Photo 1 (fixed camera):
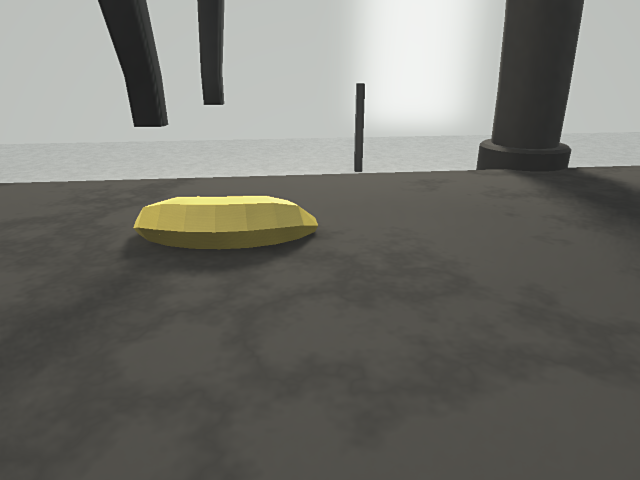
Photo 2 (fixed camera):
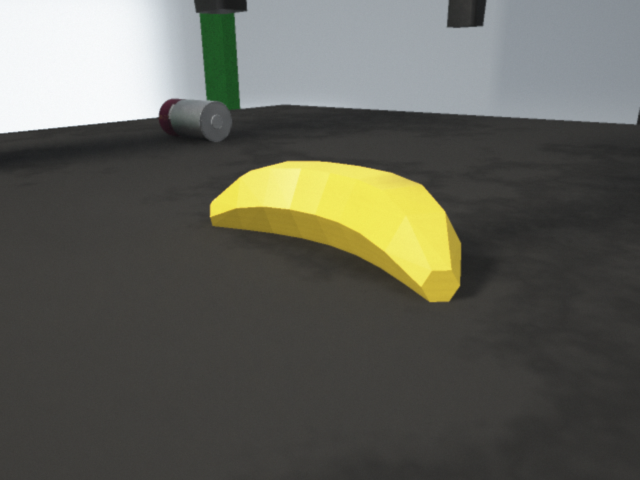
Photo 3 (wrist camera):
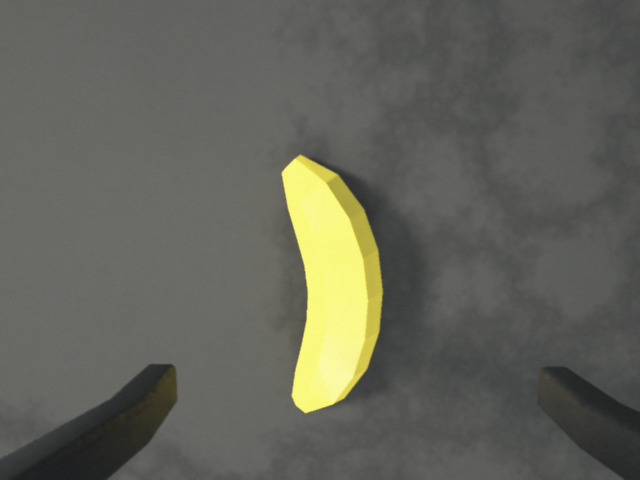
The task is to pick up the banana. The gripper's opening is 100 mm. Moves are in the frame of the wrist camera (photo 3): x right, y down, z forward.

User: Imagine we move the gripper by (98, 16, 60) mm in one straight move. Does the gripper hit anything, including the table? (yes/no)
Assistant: no

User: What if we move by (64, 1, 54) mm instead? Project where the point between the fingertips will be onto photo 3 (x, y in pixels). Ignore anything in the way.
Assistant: (503, 342)

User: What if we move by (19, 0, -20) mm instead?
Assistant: (447, 416)

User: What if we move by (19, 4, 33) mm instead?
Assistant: (404, 365)

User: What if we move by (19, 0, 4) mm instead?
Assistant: (423, 381)

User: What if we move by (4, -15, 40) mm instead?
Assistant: (357, 307)

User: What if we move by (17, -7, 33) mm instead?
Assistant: (396, 335)

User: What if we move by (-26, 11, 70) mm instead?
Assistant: (285, 357)
